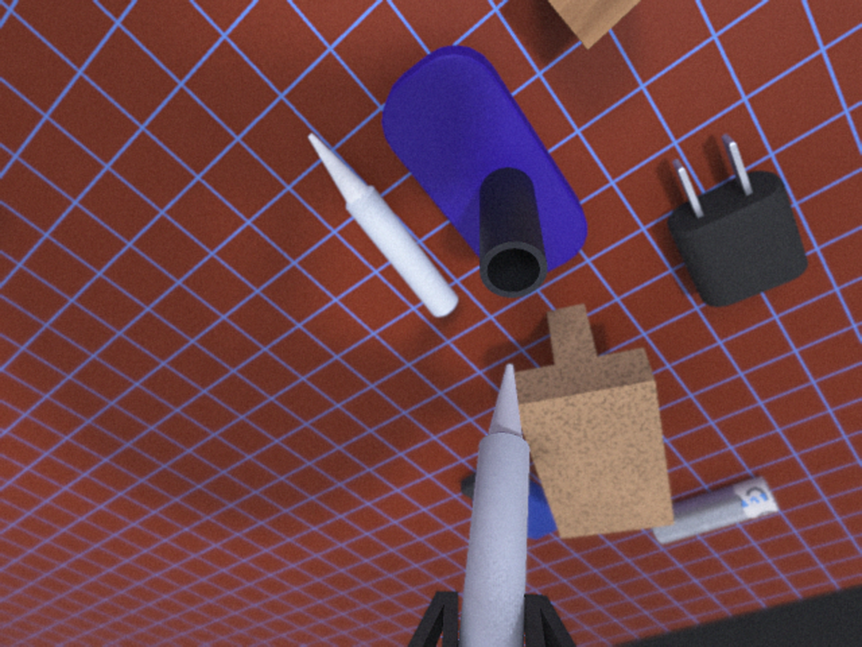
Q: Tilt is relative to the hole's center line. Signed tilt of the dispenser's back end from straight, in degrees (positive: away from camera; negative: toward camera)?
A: +5°

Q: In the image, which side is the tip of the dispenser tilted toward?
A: Right

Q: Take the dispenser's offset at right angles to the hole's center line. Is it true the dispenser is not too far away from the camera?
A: No

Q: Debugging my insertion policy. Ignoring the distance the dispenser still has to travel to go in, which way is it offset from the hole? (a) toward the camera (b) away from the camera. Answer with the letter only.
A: b

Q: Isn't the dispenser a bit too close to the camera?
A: No

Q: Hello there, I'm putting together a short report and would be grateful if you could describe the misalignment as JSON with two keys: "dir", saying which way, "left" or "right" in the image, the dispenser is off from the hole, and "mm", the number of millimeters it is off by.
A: {"dir": "left", "mm": 2.3}
